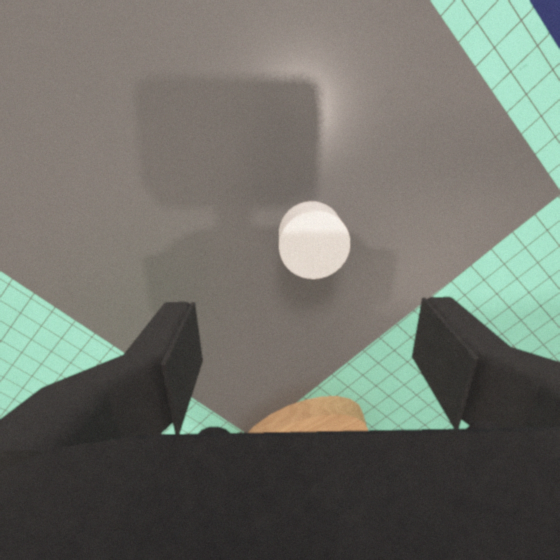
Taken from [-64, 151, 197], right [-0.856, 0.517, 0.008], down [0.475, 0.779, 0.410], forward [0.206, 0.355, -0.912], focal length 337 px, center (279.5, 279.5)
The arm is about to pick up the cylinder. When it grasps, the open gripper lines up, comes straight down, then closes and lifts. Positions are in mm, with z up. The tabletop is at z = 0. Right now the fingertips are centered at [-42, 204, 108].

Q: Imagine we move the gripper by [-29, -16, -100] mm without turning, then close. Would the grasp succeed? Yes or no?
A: No

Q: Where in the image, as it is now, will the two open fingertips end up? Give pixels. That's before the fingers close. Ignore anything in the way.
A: [262, 187] and [385, 184]

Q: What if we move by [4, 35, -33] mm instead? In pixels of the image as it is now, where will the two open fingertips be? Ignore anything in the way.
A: [256, 351] and [409, 349]

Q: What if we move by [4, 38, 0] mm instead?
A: [254, 415] and [445, 412]
